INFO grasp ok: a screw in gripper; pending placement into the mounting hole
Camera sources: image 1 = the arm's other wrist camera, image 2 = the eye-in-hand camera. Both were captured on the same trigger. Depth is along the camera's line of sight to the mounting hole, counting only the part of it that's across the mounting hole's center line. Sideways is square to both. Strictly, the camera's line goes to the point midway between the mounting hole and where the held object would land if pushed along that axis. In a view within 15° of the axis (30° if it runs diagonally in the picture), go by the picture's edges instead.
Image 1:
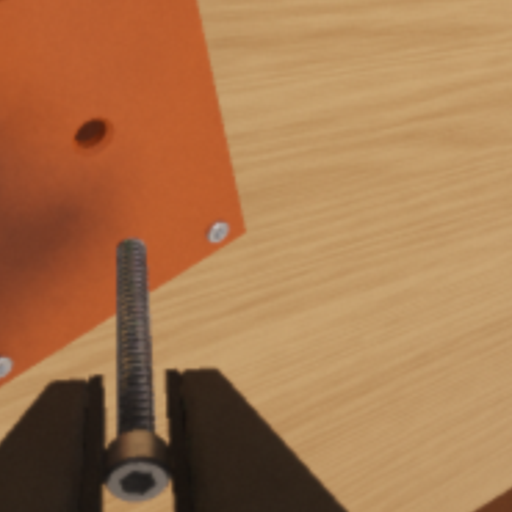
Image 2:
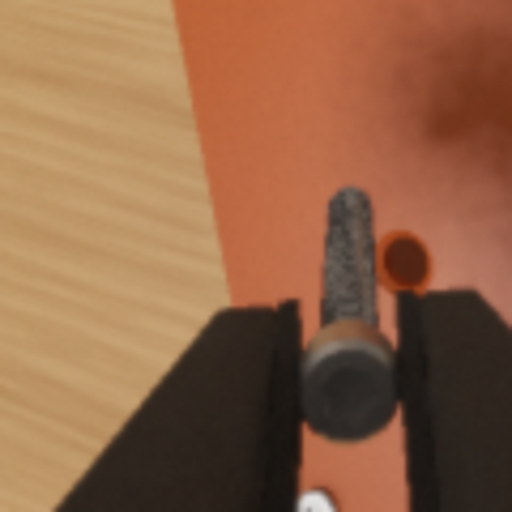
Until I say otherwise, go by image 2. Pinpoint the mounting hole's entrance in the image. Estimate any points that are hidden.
(402, 264)
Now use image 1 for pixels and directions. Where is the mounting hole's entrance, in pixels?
(93, 137)
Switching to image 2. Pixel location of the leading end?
(349, 207)
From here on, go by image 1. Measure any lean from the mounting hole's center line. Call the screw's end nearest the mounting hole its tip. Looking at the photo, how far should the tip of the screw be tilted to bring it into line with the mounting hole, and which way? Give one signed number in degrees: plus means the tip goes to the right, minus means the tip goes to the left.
-21°
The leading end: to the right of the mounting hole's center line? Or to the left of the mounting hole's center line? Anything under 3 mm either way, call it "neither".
Left
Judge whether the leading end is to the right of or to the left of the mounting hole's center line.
Left
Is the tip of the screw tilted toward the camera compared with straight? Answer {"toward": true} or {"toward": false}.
{"toward": false}
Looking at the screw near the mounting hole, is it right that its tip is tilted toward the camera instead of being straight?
No
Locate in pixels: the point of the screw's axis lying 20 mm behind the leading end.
(134, 376)
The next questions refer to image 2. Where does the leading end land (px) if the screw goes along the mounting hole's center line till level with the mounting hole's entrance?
(411, 174)
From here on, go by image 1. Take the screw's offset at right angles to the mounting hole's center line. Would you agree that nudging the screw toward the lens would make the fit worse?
No
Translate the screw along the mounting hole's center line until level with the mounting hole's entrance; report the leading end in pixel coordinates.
(88, 185)
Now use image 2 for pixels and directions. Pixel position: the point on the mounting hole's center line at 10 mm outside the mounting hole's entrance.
(357, 296)
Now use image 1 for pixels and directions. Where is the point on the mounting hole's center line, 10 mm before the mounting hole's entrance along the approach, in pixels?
(126, 180)
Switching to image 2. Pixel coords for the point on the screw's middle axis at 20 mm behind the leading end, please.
(349, 308)
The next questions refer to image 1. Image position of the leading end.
(131, 248)
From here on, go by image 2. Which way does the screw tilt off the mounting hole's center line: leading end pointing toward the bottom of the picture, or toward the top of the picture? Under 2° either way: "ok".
Up
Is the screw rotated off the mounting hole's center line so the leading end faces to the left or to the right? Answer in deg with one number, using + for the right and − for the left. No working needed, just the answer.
-26
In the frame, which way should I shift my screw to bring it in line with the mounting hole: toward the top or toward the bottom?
bottom
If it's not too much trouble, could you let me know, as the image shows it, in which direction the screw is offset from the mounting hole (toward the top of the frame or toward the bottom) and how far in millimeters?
Toward the top of the frame, 8.3 mm
